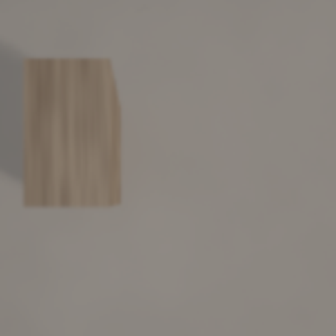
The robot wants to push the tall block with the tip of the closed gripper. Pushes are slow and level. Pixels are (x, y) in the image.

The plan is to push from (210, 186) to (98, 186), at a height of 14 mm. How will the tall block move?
It slides, and turns clockwise by about 40° (seen from above).
